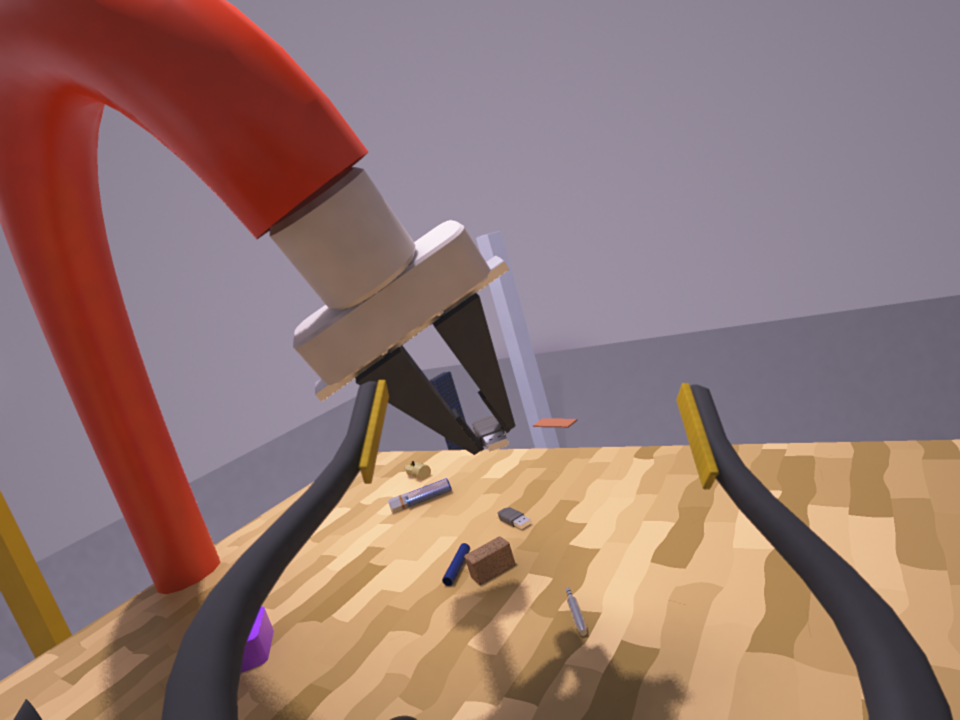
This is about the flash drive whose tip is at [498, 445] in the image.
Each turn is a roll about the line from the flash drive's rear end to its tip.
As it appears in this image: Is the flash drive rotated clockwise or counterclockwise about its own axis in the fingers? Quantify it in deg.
clockwise, 19 degrees
